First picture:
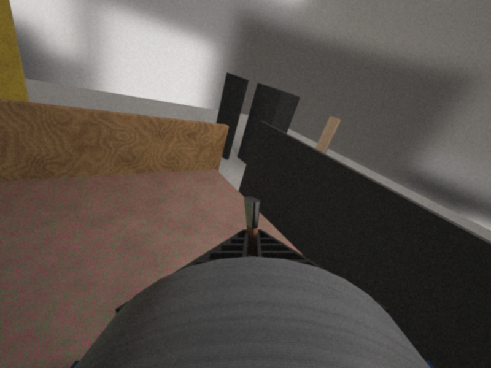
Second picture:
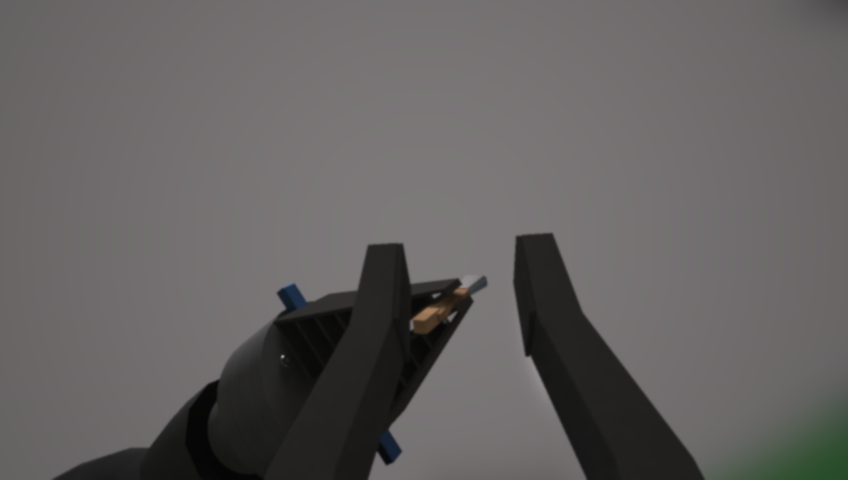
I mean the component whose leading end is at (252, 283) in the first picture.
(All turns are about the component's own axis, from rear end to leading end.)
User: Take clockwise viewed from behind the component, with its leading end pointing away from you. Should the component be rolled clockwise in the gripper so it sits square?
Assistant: Yes
